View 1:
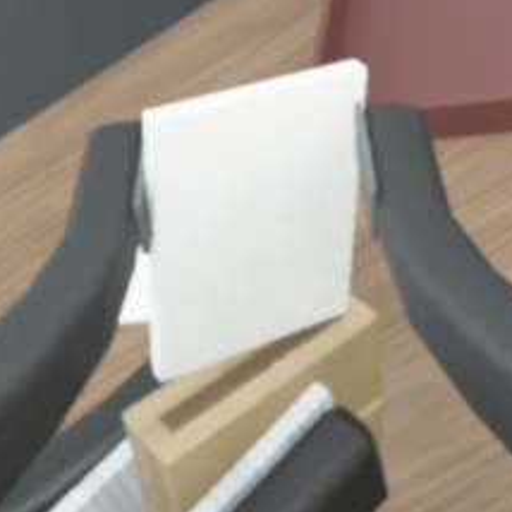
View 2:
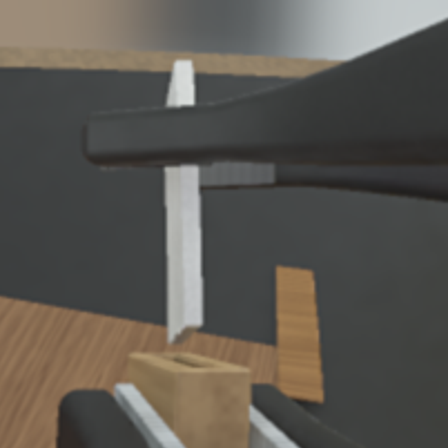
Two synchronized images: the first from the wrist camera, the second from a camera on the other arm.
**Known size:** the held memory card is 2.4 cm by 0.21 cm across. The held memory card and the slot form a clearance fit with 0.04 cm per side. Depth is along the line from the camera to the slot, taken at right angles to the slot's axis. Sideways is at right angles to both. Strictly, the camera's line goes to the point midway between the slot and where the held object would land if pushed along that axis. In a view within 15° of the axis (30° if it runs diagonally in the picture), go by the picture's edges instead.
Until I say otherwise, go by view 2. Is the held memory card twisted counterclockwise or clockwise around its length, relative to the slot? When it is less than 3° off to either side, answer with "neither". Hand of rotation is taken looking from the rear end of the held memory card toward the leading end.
Clockwise
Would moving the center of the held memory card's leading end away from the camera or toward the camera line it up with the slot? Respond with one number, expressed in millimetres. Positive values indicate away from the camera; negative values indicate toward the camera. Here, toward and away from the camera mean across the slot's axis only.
-0.2
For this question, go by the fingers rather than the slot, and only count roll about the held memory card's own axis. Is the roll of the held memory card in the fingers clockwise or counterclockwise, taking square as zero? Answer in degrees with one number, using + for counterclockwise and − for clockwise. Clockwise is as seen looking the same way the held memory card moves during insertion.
30
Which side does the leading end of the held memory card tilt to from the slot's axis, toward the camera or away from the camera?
Toward
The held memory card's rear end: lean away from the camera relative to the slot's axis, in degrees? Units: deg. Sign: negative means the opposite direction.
8
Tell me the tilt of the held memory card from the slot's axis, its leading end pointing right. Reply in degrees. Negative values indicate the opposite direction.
1
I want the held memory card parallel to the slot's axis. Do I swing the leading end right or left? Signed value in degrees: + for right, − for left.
-1
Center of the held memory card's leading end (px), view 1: [253, 341]
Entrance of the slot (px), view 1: [255, 360]
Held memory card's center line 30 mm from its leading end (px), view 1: [259, 106]
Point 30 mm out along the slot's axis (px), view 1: [225, 145]
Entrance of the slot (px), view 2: [183, 360]
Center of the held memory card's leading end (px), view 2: [183, 336]
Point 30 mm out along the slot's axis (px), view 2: [182, 121]
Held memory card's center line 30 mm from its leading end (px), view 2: [177, 106]
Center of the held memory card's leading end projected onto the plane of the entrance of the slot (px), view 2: [183, 359]
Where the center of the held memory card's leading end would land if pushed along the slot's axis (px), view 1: [256, 359]
